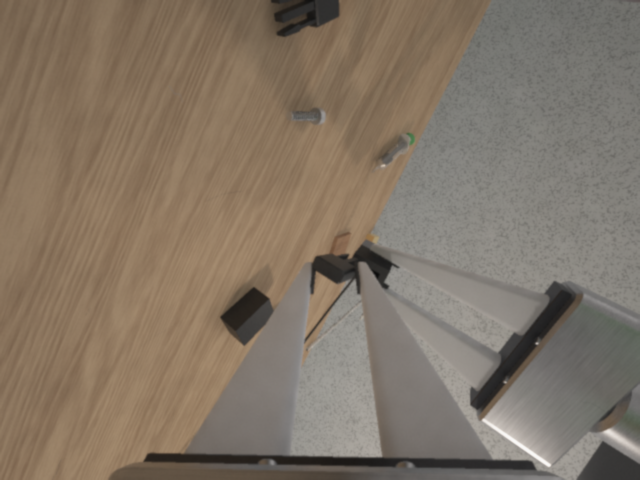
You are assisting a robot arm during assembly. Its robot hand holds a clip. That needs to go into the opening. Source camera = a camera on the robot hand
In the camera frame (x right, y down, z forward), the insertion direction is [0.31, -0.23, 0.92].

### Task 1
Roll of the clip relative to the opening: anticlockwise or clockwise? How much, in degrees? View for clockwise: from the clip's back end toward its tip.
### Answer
1° anticlockwise
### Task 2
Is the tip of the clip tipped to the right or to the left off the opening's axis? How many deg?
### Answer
8° right
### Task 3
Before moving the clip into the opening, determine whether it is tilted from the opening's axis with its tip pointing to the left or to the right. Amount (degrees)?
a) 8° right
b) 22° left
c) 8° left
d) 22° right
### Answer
a
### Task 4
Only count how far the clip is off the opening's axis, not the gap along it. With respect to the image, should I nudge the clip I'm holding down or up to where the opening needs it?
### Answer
down
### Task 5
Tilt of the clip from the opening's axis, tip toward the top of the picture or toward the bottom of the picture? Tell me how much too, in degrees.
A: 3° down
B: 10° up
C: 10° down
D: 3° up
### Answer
C
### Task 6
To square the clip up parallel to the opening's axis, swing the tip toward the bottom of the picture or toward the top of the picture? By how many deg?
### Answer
10° up
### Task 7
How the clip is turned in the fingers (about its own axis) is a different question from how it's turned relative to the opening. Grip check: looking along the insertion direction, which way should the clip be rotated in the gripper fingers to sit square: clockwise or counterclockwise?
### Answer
Counterclockwise
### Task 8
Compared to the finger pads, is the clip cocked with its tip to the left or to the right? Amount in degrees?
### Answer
24° right
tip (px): (355,262)
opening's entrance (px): (366,272)
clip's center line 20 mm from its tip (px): (344,264)
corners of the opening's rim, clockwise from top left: (357,262), (380,273), (376,282), (353,270)
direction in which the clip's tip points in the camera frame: [0.44, -0.04, 0.90]
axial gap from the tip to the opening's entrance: 4.4 mm
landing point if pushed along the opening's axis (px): (356,260)
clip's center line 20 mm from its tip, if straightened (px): (348,270)
